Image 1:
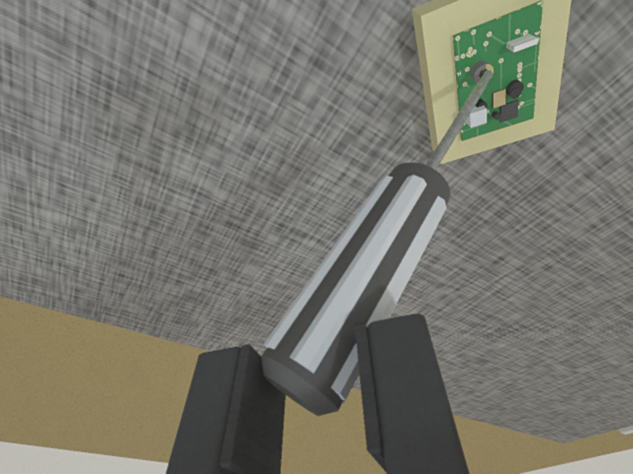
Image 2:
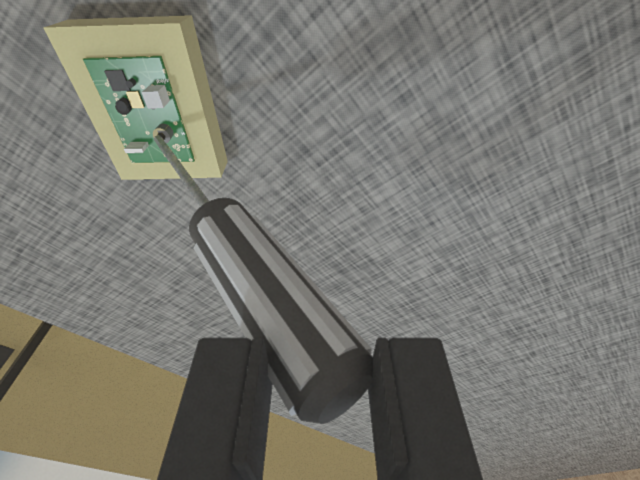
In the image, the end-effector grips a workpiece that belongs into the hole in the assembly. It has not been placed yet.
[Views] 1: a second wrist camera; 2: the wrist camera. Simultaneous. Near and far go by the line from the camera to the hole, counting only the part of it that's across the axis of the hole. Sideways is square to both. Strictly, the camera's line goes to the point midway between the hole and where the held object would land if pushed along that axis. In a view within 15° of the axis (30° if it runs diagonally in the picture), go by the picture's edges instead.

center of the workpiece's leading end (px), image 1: (488, 74)
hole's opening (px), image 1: (483, 74)
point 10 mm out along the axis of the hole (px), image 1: (492, 81)
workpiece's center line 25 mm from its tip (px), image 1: (470, 102)
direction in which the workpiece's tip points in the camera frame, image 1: [0.53, -0.70, 0.47]
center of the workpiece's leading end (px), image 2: (157, 138)
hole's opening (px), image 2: (161, 136)
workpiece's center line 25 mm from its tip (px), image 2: (172, 159)
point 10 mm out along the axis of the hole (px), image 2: (153, 145)
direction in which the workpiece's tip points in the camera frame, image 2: [-0.57, -0.56, 0.60]
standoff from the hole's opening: 2.1 mm
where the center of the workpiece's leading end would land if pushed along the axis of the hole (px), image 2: (159, 136)
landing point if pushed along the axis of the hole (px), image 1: (486, 72)

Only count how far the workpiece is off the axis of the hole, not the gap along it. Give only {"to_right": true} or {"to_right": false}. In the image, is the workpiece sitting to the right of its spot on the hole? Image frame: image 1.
{"to_right": true}

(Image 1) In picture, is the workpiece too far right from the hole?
Yes

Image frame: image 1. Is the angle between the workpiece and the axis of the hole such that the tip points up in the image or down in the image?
up

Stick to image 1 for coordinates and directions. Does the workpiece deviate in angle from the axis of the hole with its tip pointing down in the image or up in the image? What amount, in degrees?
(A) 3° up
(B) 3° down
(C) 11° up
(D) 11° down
C

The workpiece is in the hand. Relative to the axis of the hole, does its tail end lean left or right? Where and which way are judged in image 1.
left

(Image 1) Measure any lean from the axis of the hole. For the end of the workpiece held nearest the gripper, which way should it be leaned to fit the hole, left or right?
right
